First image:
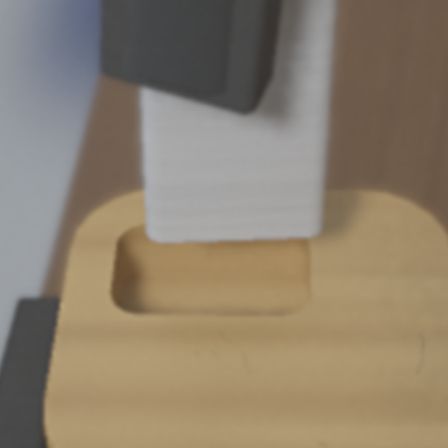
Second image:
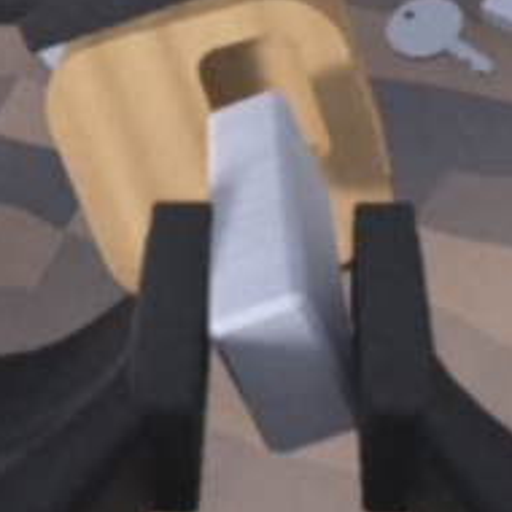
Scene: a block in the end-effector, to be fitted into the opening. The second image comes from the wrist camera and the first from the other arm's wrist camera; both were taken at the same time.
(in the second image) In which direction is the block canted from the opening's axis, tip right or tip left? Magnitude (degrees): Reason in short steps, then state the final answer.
Tip at [269, 154]
30 mm back along its center line: [282, 310]
If it were straight, that would be at [267, 310]
The difference has a component of 14.4 px right
At about 10.79 px/mm, that's 14.4 / 10.79 = 1.3 mm
Its tail end leans asin(1.3 / 30) = 2° that way, so its tip points left
Final answer: 2° left
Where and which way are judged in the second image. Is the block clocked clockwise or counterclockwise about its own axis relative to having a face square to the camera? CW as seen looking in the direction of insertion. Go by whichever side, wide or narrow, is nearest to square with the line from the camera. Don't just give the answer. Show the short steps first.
Across its tip, its midline runs from [238, 166] to [299, 142]
Square to the camera, that would run from [235, 157] to [302, 151]
So it's rolled about 18° counterclockwise
Final answer: Counterclockwise
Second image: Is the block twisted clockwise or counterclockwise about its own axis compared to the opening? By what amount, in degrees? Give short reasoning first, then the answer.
Across its tip, its midline runs from [238, 166] to [299, 142]
Matched to the opening, that would run from [237, 163] to [300, 145]
So it's rolled about 5° counterclockwise
Final answer: 5° counterclockwise
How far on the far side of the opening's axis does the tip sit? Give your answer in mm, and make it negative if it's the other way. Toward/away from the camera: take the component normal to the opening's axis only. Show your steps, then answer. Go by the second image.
The second image: tip at [269, 154], opening at [265, 110]
The first image: tip at [233, 213], opening at [212, 268]
Let g be the gap along the axis, d the offset away from the second image's camera, and s the offset to the right in the second image
s ≈ 0.5 mm
In the second image it looks 4.9 mm out along the axis: 0.45 g + 0.89 d = 4.9
In the first image it looks 4.9 mm out along the axis: 0.71 g - 0.25 d + 0.66 s = 4.9
Solving: g = 7.1 mm, d = 1.9 mm
Final answer: +1.9
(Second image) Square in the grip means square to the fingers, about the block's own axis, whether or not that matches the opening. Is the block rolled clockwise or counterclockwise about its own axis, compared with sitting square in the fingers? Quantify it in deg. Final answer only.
22° counterclockwise
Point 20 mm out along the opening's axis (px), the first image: [207, 98]
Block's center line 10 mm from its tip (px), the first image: [234, 123]
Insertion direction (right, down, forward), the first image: [-0.01, 0.77, 0.64]
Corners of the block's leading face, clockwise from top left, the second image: [214, 115], [276, 91], [322, 192], [261, 214]
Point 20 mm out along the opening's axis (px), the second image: [263, 198]
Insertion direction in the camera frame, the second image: [-0.02, -0.40, 0.92]
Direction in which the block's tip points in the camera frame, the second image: [-0.07, -0.40, 0.91]
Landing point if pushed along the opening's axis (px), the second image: [269, 125]
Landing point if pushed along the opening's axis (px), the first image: [233, 269]
